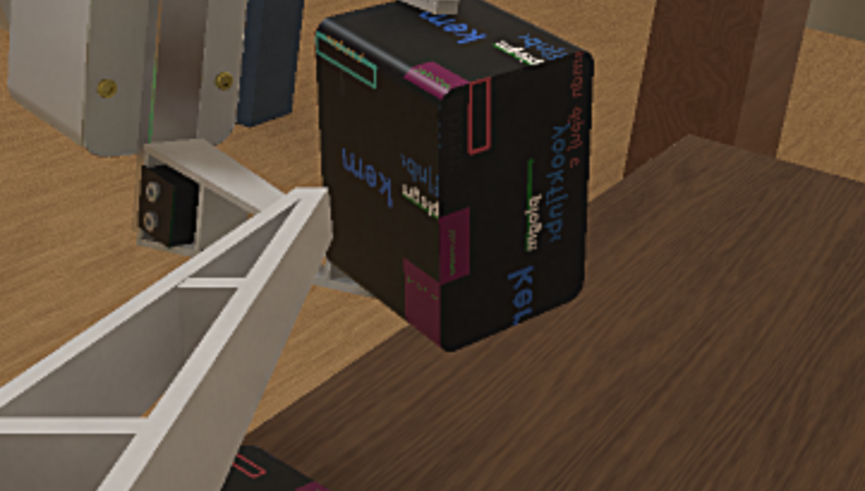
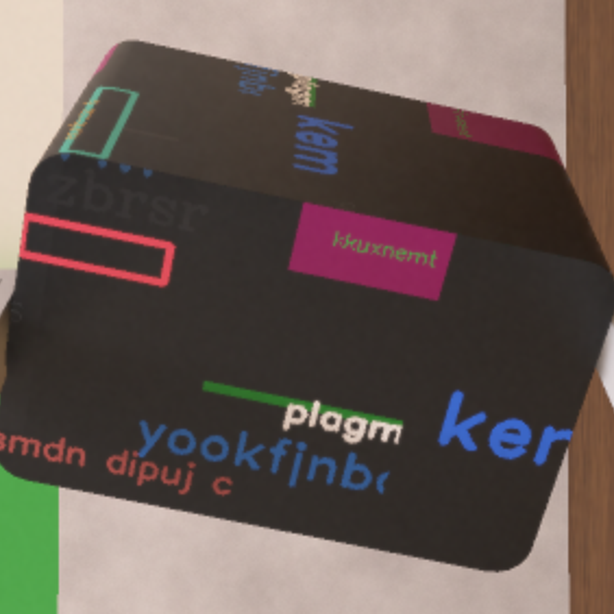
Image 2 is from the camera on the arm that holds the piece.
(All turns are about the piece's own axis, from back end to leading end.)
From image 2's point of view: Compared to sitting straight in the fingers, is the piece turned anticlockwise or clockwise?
clockwise
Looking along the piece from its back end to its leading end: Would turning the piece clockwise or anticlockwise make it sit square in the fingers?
anticlockwise
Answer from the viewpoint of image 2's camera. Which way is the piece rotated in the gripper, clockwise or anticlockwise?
clockwise
